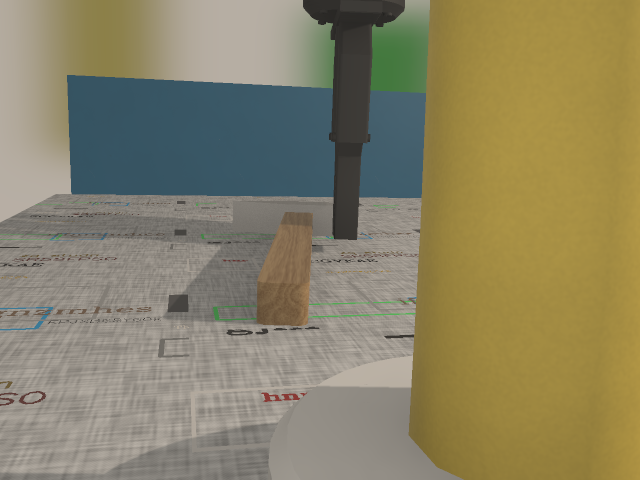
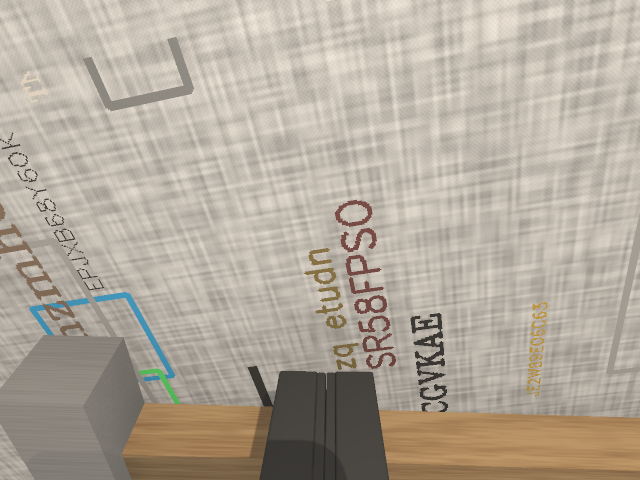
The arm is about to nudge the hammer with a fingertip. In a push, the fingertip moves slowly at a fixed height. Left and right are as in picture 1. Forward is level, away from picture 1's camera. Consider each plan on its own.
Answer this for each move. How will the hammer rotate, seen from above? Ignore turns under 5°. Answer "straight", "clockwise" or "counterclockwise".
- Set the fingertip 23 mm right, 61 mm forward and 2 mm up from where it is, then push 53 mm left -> counterclockwise
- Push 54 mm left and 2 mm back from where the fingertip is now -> clockwise
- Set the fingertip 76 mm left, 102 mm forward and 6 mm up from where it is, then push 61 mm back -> counterclockwise
